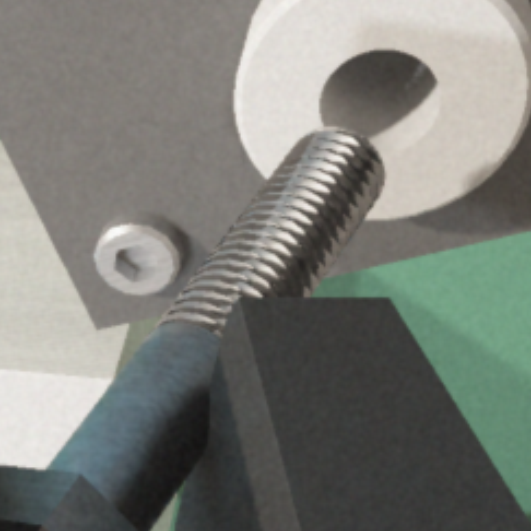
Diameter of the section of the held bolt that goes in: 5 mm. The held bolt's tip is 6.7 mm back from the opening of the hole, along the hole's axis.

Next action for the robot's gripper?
Swing the held bolt's back end 17° right and 2° toward the camera, pivoting on its tip. Shift the held bolt 2 mm right. Then push it straight in.

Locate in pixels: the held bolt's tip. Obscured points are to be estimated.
(338, 168)

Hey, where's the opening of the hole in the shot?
(378, 103)

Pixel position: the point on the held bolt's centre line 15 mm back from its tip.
(203, 354)

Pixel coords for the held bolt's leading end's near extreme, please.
(343, 125)

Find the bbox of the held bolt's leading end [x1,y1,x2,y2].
[292, 124, 386, 210]

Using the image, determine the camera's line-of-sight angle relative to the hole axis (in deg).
29

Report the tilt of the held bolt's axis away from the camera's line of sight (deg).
38

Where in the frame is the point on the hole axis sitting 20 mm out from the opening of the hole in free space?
(350, 344)

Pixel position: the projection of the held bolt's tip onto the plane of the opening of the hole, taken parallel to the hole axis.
(348, 99)
